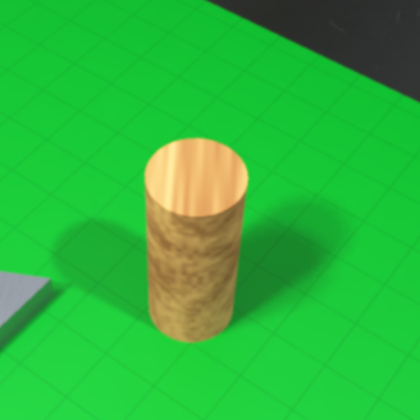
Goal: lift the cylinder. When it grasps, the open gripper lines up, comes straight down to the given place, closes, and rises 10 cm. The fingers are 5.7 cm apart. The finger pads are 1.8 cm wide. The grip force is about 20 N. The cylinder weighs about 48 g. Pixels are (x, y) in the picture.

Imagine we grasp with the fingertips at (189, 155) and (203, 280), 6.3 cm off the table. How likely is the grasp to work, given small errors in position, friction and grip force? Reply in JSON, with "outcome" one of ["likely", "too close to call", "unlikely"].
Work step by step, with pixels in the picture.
Way in: clear.
The fingers overlap it by 2.0 cm from their tips.
Width at the pads: 3.4 cm
Once gripped, the pads press on it head-on.
Weight: about 48 g
Center of mass: (193, 247), 0.1 cm horizontally from the middle of where it's gripped
The pads can hold that.
Answer: {"outcome": "likely"}
